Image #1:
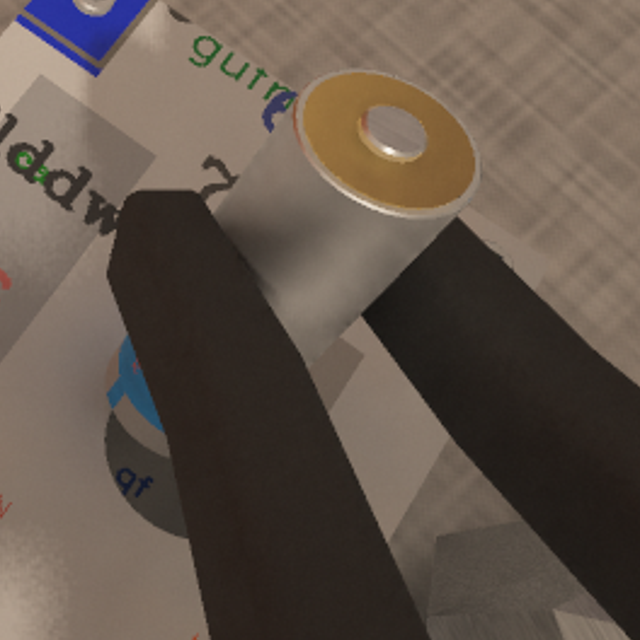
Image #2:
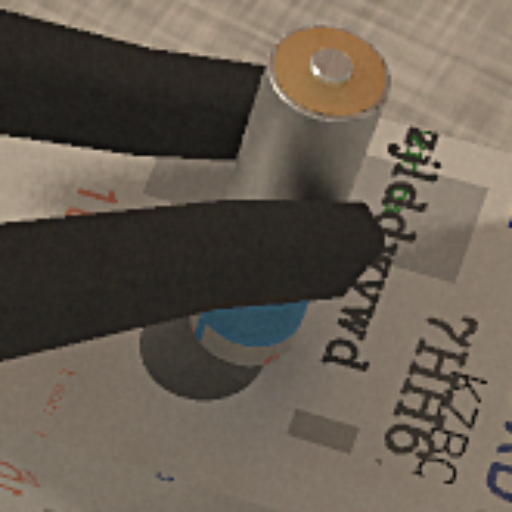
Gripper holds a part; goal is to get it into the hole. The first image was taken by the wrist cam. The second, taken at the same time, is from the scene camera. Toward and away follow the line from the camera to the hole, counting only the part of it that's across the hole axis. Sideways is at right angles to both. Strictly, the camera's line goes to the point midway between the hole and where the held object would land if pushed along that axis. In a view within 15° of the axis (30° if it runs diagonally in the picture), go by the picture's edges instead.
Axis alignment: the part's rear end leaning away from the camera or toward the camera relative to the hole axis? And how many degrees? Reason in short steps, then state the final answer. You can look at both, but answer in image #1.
If it were straight, the part would be seen about 26° from end-on
It's seen about 32° from end-on
Its rear end leans 32 - 26 = 6° away from the camera, so its tip points toward the camera
Answer: Away, 6°

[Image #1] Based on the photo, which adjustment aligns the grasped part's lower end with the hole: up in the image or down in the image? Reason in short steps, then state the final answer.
Tip at (172, 397), hole at (185, 456)
Gap along the axis ≈ 1.3 mm
Pushed straight in, it lands at (168, 400)
Its miss has a component of 56.9 px up in the image
Scale that way ≈ 10.46 px/mm
Offset = 56.9 / 10.46 = 5.4 mm
Answer: Down

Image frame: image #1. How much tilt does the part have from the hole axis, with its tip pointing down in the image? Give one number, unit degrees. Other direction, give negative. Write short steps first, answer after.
Tip at (172, 397)
50 mm back along its center line: (388, 137)
If it were straight, that would be at (417, 238)
The difference has a component of 104.1 px up in the image
At about 14.15 px/mm, that's 104.1 / 14.15 = 7.4 mm
Its rear end leans asin(7.4 / 50) = 9° that way, so its tip points down in the image
Answer: 9
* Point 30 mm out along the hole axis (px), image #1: (316, 385)
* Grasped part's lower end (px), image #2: (243, 322)
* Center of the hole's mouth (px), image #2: (203, 345)
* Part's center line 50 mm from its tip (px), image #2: (330, 70)
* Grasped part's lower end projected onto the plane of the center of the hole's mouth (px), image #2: (242, 327)

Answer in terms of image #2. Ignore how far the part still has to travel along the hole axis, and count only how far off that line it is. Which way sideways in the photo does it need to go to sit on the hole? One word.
left

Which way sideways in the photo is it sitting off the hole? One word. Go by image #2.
right

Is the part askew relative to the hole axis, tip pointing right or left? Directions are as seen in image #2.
Left

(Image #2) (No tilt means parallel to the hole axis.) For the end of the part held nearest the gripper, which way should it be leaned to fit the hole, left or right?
left

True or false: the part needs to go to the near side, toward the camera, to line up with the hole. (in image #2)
True

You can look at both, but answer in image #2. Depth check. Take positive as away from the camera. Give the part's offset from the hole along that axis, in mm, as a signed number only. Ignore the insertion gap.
+3.1
